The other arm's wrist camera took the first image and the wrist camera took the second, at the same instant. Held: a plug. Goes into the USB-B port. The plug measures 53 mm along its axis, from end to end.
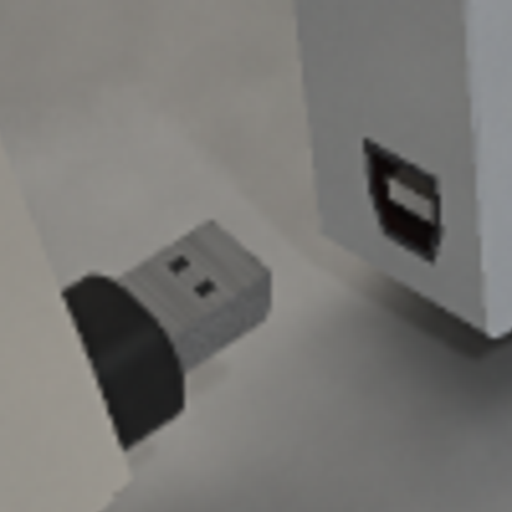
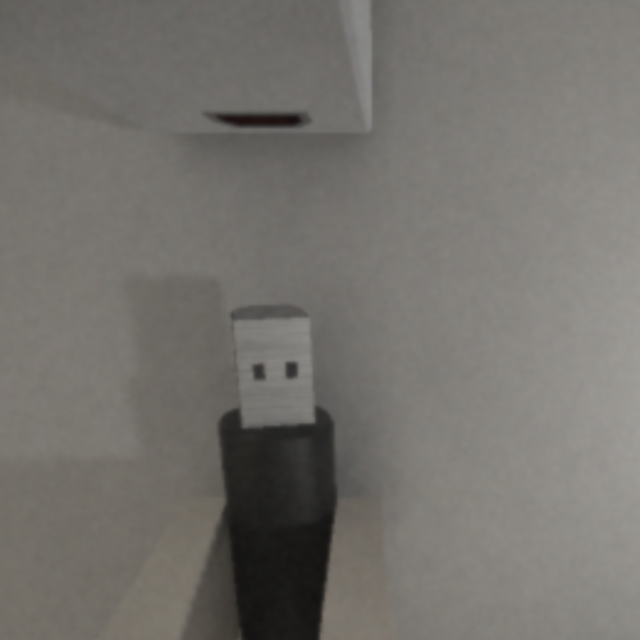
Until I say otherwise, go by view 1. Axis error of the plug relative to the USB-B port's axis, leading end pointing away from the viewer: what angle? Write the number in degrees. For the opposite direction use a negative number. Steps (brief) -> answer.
Leading end at [244, 272]
10 mm back along its center line: [156, 330]
If it were straight, that would be at [154, 320]
The difference has a component of 3.4 px away from the viewer
At about 5.09 px/mm, that's 3.4 / 5.09 = 0.7 mm
Its tail end leans asin(0.7 / 10) = 4° that way, so its leading end points toward the viewer
Answer: -4
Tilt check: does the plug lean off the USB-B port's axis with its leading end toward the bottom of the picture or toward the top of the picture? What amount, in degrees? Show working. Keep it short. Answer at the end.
Leading end at [244, 272]
10 mm back along its center line: [156, 330]
If it were straight, that would be at [154, 320]
The difference has a component of 10.2 px toward the bottom of the picture
At about 11.98 px/mm, that's 10.2 / 11.98 = 0.9 mm
Its tail end leans asin(0.9 / 10) = 5° that way, so its leading end points toward the top of the picture
Answer: 5 degrees up
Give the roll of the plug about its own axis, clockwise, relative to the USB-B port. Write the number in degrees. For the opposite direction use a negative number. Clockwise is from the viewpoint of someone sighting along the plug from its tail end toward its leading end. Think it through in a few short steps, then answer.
Across its leading end, its midline runs from [214, 246] to [274, 299]
Matched to the USB-B port, that would run from [216, 255] to [272, 290]
So it's rolled about 14° clockwise
Answer: 14
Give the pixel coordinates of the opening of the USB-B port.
[404, 204]
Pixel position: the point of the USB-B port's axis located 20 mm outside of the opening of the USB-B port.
[232, 294]
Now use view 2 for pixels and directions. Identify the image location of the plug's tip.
[267, 310]
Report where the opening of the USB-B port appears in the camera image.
[261, 119]
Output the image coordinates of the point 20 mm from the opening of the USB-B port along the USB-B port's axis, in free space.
[272, 325]
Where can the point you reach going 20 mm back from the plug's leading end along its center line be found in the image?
[280, 482]
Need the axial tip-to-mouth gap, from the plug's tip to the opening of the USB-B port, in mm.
18.3
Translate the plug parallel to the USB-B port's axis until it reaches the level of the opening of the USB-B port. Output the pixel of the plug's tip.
[256, 117]
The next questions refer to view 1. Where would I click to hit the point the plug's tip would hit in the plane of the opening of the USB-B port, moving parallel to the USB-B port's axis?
[401, 190]
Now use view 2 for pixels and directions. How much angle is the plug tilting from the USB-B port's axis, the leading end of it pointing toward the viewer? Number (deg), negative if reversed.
6
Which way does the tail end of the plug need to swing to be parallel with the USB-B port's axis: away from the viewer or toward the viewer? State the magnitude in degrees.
6 degrees toward
